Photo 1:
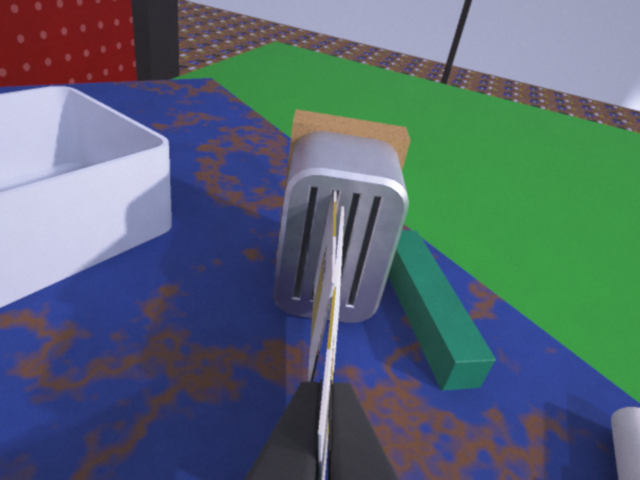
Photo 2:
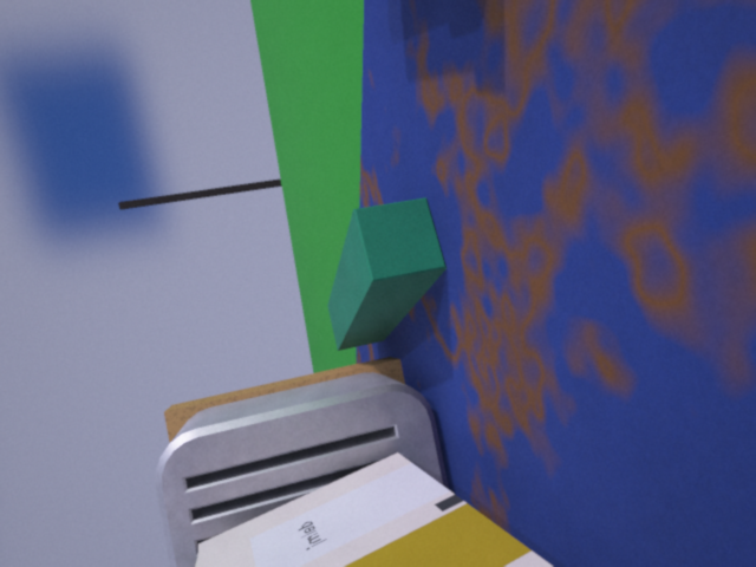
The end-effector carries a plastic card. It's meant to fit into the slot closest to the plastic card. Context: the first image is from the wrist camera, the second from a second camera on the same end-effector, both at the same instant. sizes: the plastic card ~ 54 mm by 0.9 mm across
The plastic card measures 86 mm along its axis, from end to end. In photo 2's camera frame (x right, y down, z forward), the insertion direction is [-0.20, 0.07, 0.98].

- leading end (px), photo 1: (340, 260)
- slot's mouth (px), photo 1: (343, 253)
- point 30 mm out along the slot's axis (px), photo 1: (344, 303)
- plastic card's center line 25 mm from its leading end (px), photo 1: (336, 307)
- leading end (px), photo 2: (304, 497)
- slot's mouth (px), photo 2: (300, 487)
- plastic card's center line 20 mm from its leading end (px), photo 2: (320, 526)
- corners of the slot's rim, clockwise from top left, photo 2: (190, 510), (400, 455), (402, 465), (192, 521)
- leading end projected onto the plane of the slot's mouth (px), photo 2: (303, 491)
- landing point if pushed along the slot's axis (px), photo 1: (340, 253)
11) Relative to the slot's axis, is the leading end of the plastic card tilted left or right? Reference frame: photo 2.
left
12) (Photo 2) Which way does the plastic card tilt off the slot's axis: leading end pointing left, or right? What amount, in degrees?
left, 5.8°
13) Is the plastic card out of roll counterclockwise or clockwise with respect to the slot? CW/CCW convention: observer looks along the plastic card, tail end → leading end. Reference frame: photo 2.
counterclockwise
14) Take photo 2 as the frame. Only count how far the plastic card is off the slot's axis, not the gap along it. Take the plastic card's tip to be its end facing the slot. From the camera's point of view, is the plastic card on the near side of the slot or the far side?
The far side.
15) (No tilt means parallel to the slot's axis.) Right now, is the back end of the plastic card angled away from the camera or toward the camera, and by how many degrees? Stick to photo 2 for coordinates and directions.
Away from the camera, 2.8 degrees
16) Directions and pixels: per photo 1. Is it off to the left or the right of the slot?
left
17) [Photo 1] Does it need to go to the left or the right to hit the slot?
right
